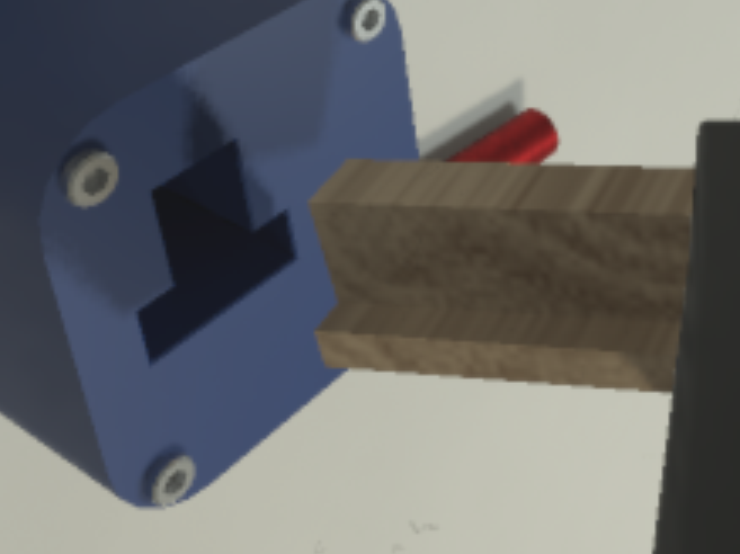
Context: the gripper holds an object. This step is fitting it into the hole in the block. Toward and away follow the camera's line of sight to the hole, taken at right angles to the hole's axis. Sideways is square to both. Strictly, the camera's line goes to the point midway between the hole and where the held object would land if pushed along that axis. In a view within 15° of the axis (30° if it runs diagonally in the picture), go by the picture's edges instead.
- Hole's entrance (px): (211, 239)
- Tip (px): (347, 247)
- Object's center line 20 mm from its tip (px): (527, 256)
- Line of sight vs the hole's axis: 46.2°
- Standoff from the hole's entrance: 13.5 mm
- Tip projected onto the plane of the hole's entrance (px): (258, 203)
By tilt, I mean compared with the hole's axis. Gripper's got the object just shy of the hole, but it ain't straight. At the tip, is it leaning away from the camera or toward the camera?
Toward
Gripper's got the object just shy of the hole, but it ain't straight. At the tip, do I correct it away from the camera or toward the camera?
Away
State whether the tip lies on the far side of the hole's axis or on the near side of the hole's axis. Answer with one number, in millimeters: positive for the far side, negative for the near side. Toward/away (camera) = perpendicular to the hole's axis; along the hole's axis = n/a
3.2
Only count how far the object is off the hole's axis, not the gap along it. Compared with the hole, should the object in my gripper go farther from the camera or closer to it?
It should go closer to the camera.
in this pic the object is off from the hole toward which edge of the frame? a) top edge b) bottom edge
a
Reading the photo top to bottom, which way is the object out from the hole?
Toward the top
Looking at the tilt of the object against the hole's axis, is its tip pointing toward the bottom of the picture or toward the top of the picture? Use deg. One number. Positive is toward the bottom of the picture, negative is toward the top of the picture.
19.4
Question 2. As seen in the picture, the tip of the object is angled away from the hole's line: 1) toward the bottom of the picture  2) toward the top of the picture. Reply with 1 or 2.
1
